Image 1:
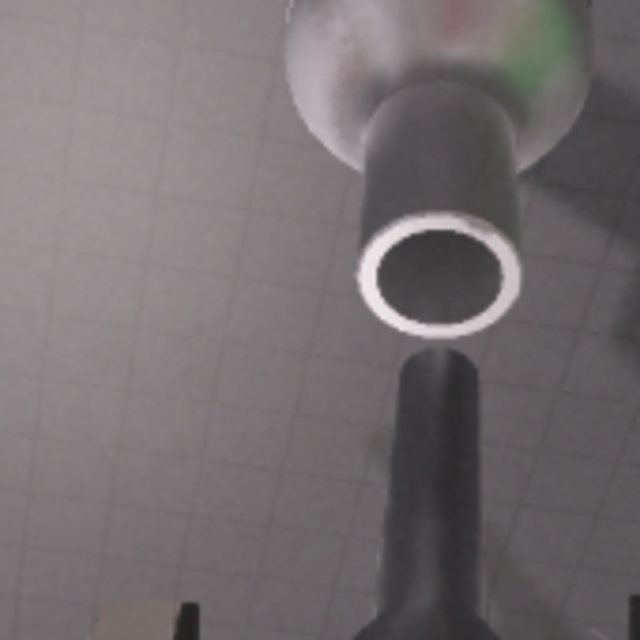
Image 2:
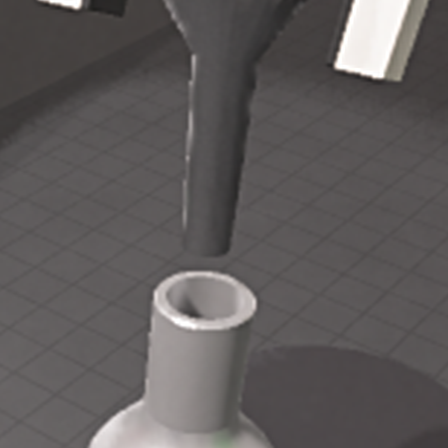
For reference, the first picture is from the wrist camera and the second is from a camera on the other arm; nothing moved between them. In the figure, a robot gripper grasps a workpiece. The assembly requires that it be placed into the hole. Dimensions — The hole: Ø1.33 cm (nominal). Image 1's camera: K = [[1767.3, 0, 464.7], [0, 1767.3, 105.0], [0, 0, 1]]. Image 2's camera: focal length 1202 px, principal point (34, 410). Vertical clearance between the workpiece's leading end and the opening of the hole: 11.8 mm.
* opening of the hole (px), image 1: (439, 278)
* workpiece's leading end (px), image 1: (439, 377)
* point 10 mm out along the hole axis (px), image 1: (439, 344)
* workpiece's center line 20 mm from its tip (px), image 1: (433, 528)
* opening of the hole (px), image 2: (205, 297)
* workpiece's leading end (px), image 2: (206, 245)
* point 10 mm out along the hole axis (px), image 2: (211, 247)
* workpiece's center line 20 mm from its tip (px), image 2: (218, 131)
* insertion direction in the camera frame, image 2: [-0.01, 0.77, 0.64]
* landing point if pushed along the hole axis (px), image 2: (198, 305)
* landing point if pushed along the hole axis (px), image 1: (439, 298)

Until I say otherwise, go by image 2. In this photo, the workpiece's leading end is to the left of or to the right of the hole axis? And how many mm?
0.9 mm left

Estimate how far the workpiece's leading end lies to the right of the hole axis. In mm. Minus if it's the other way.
-0.9

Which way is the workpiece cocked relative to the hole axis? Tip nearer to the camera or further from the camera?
nearer

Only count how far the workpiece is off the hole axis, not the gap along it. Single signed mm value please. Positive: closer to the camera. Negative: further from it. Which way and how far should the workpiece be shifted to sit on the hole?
-2.5

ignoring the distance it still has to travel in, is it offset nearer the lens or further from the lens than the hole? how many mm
nearer the lens, 2.5 mm

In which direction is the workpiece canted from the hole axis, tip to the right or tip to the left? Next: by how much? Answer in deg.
0.7° right
